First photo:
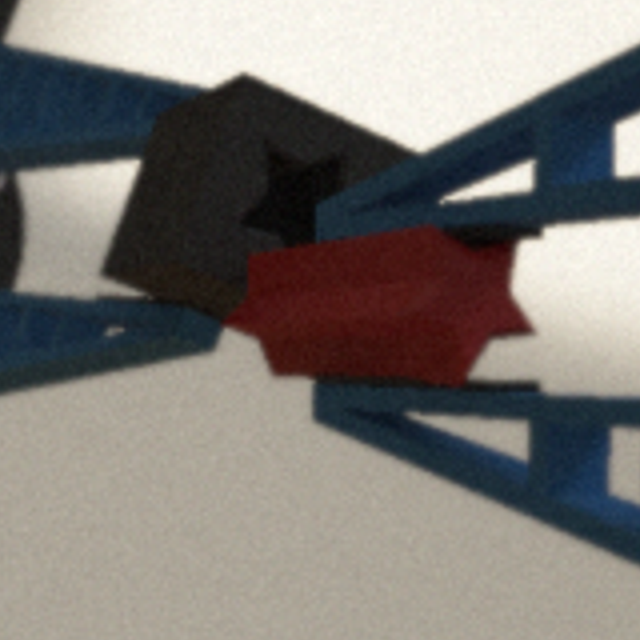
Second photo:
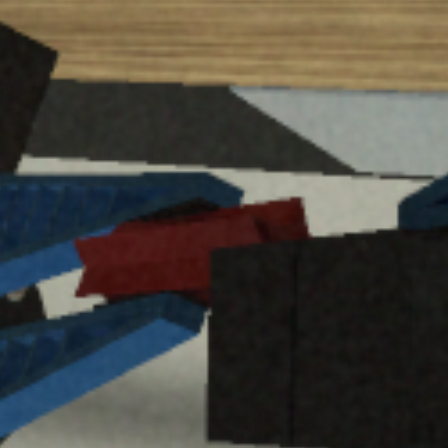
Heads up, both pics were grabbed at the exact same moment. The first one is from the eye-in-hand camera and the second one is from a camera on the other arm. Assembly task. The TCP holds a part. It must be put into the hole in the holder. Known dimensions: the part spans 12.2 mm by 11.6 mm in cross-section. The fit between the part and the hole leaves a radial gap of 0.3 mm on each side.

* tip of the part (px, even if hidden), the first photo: (275, 312)
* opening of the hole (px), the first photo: (303, 206)
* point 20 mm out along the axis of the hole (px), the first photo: (392, 186)
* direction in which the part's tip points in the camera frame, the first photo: [-0.31, 0.02, 0.95]
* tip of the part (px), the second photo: (293, 250)
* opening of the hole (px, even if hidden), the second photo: (286, 348)
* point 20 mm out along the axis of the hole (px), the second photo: (182, 350)
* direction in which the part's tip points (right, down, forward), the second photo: [0.63, -0.02, -0.78]
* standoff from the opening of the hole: 0 mm
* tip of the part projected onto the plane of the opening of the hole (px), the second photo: (294, 249)
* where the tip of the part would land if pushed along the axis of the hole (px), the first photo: (275, 312)
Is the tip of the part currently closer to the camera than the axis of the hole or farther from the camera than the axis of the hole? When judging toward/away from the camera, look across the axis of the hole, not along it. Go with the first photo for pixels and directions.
closer
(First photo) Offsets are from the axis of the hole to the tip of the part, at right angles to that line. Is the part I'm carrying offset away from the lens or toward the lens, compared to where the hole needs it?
It's offset toward the lens.
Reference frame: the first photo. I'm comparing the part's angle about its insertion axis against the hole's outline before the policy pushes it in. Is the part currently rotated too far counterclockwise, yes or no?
No.
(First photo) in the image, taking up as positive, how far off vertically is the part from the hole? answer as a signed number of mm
-10 mm
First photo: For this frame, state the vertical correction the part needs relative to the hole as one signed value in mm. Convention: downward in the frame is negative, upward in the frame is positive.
+10 mm
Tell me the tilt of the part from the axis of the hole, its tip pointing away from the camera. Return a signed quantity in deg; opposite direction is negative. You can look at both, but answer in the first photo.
0
